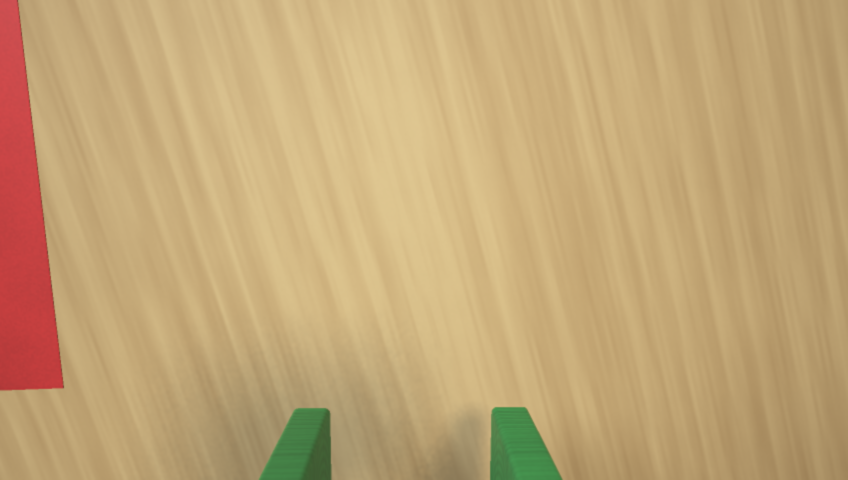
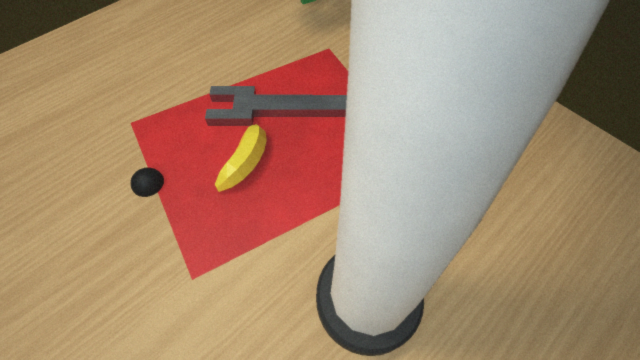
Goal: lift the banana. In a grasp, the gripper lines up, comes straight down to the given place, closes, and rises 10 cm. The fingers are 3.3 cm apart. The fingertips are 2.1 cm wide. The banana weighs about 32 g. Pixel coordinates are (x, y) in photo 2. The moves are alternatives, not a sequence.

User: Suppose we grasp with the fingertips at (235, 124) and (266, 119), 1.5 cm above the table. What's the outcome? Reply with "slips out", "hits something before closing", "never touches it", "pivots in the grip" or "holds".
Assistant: slips out

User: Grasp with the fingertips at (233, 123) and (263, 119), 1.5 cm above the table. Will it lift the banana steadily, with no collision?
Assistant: No
